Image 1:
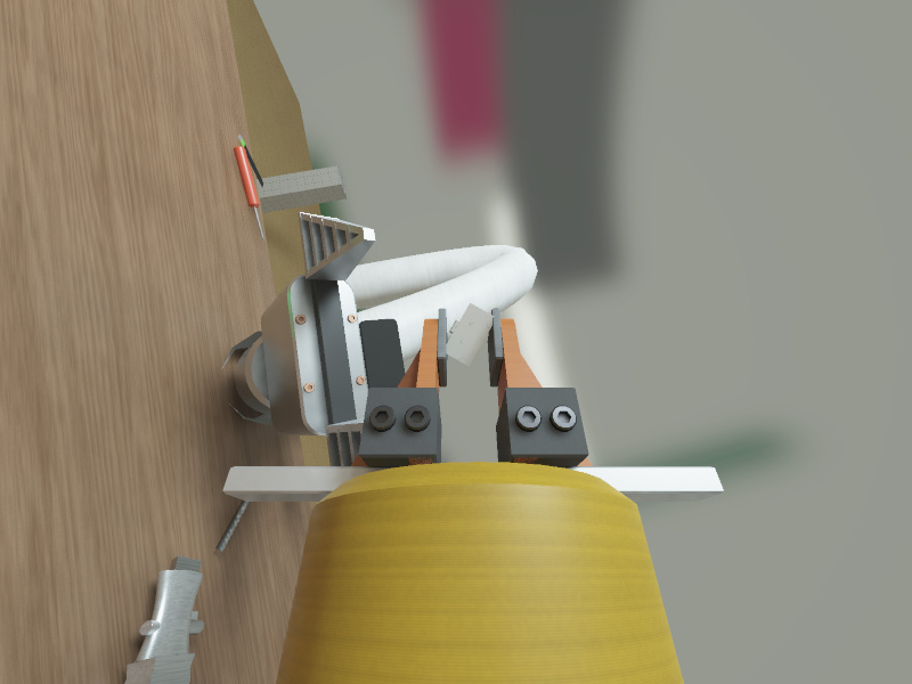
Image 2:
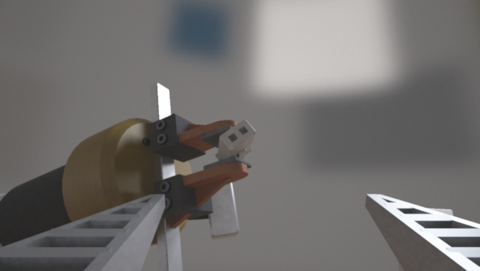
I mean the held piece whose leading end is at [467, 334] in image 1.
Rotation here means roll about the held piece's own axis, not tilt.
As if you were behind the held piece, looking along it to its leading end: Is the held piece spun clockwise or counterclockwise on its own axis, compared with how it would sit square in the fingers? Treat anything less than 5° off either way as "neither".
clockwise

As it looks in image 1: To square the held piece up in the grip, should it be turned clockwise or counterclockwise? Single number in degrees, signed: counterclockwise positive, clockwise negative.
29

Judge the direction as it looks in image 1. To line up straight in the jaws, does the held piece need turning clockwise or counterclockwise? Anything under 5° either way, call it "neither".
counterclockwise
